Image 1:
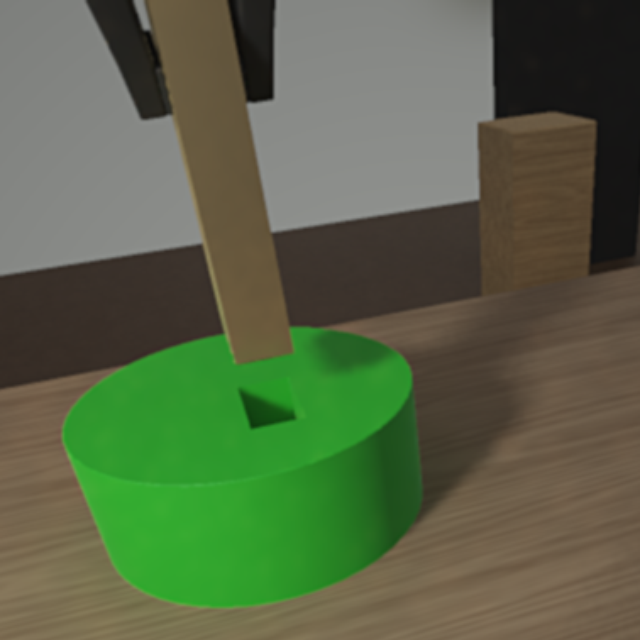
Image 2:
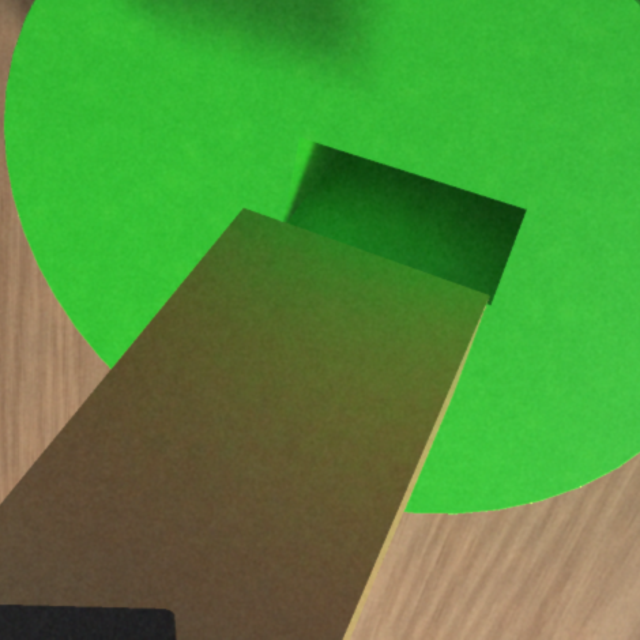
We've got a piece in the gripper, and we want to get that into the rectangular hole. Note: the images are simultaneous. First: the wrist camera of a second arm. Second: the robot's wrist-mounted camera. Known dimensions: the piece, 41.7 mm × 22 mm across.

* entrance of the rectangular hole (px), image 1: (270, 401)
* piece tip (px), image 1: (257, 341)
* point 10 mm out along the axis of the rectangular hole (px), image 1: (265, 379)
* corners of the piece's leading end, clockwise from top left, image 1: (226, 330), (274, 321), (291, 354), (238, 365)
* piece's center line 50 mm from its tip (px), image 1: (228, 209)
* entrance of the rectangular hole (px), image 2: (394, 221)
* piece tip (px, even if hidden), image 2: (349, 297)
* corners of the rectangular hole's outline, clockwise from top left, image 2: (299, 137), (527, 209), (490, 305), (281, 230)
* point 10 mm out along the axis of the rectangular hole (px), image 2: (378, 248)
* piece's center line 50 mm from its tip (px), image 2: (228, 498)
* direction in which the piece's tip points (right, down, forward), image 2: [0.51, -0.51, 0.69]
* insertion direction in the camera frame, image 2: [0.51, -0.50, 0.70]
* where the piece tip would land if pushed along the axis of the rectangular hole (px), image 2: (394, 220)
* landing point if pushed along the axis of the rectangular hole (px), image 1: (270, 401)
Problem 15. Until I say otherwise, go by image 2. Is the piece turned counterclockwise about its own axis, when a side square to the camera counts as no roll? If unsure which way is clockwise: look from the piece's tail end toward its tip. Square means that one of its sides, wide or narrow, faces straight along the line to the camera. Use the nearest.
yes
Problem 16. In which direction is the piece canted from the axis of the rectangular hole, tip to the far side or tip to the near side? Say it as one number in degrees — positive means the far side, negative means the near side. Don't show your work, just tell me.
0
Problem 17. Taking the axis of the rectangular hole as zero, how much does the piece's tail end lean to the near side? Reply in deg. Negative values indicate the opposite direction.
0
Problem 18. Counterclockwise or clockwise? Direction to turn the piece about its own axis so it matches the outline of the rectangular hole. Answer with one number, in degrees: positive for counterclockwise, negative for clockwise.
0
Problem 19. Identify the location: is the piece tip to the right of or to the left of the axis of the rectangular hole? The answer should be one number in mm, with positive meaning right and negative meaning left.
-0.1
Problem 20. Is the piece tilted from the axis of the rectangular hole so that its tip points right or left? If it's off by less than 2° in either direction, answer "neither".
neither
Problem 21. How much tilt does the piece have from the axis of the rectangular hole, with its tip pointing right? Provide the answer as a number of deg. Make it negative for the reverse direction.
0
